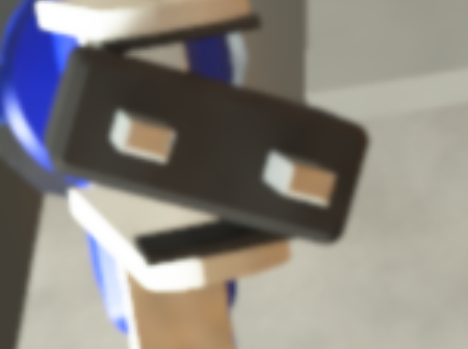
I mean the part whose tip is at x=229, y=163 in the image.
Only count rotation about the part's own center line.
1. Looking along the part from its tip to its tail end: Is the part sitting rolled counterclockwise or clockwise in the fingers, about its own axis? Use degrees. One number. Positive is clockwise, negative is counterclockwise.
25.9
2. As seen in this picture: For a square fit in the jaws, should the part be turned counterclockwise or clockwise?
Counterclockwise
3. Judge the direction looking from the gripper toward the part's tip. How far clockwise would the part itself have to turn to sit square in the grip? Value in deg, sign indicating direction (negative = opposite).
25.9
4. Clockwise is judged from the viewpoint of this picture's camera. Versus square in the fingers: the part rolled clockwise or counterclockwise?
Clockwise
